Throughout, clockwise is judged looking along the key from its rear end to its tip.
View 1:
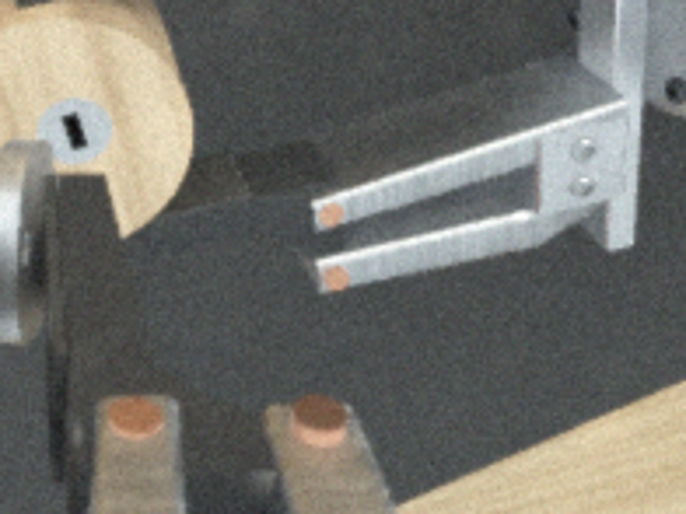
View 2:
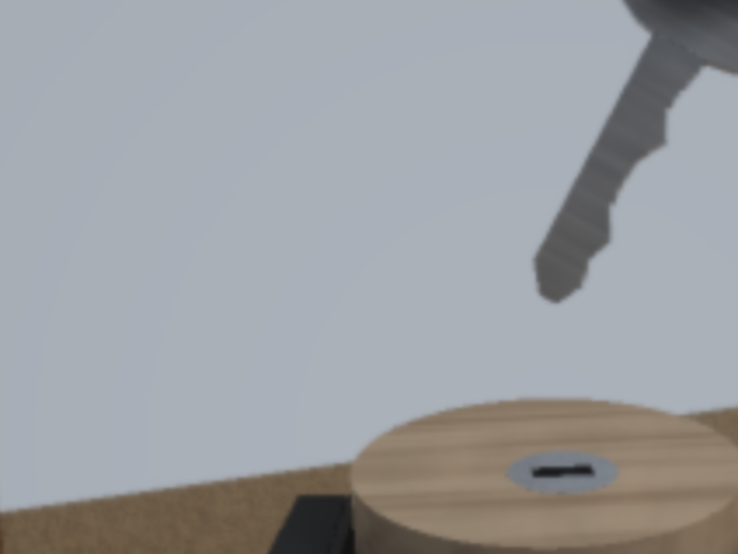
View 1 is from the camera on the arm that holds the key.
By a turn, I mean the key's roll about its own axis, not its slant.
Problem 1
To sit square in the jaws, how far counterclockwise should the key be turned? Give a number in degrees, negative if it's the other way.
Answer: 3
